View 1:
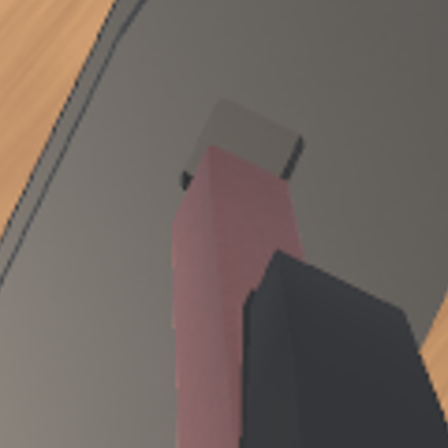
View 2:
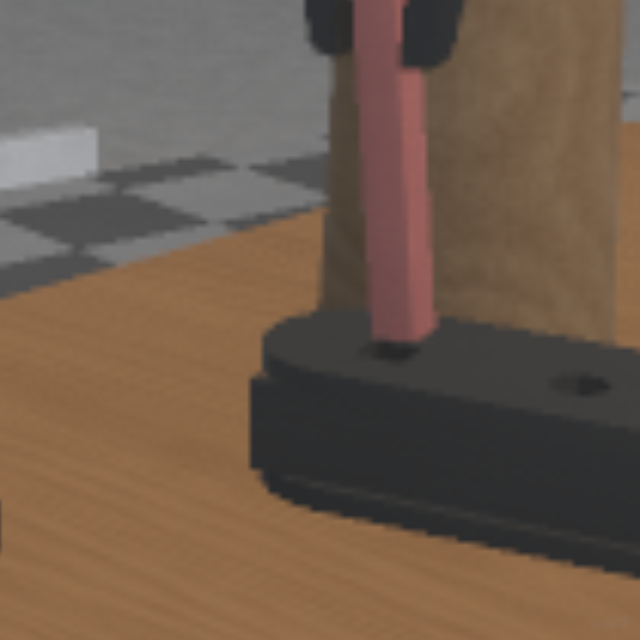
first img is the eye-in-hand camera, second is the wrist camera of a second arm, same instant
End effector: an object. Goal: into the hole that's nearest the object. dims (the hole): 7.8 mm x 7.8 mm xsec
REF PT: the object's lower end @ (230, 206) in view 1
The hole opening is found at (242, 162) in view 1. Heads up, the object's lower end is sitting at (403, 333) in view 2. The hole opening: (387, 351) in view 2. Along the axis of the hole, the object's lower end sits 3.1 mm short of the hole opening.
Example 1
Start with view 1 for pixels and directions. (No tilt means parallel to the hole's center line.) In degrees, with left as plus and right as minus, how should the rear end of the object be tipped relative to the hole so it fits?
+2.3°

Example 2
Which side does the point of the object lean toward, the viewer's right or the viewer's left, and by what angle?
The viewer's left, 2.3°

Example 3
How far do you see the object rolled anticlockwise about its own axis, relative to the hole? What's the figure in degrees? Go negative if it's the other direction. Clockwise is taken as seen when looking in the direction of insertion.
-0.1

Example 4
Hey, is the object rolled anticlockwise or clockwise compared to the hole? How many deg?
0.1° clockwise

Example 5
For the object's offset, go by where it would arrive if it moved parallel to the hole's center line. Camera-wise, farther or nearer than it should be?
Farther

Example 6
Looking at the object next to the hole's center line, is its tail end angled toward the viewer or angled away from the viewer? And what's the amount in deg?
4.7° toward

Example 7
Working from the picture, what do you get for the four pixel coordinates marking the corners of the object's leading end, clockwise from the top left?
(209, 142), (291, 182), (251, 271), (168, 230)

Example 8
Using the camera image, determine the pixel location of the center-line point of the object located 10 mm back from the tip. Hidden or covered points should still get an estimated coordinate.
(235, 252)

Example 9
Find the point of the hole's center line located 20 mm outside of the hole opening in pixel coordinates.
(244, 276)

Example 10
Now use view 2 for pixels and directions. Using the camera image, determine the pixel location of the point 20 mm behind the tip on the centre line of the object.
(396, 195)

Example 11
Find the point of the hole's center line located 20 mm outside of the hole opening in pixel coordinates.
(391, 216)

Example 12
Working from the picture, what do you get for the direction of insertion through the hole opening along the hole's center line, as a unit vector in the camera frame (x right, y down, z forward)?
[-0.03, 0.96, 0.27]

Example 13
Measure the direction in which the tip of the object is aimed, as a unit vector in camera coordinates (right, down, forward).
[0.05, 0.97, 0.24]

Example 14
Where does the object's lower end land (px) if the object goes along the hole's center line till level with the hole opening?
(402, 353)

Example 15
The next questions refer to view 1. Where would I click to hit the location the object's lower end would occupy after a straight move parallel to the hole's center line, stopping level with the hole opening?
(230, 190)
